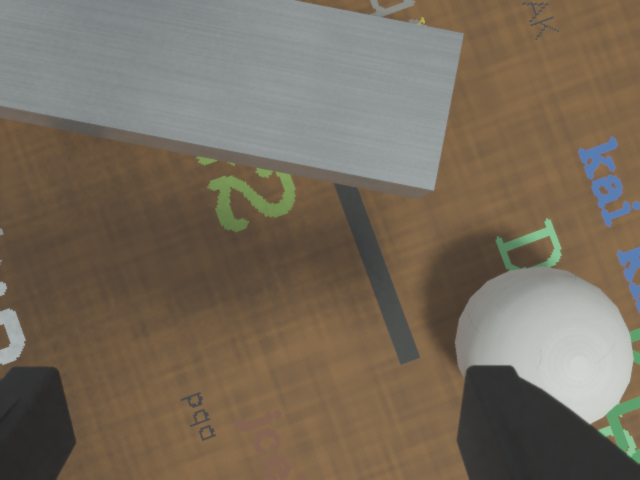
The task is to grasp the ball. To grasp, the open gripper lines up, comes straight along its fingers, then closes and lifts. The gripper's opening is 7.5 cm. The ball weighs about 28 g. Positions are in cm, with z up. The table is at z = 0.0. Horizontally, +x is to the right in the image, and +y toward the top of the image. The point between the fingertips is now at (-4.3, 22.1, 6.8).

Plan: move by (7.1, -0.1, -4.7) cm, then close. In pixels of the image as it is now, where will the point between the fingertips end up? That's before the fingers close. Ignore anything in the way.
(535, 360)

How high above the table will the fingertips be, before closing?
2.1 cm

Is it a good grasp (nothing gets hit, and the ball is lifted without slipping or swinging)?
Yes

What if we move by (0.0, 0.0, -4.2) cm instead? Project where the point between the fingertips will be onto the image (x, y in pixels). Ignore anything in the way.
(280, 360)

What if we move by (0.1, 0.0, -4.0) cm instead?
(282, 362)
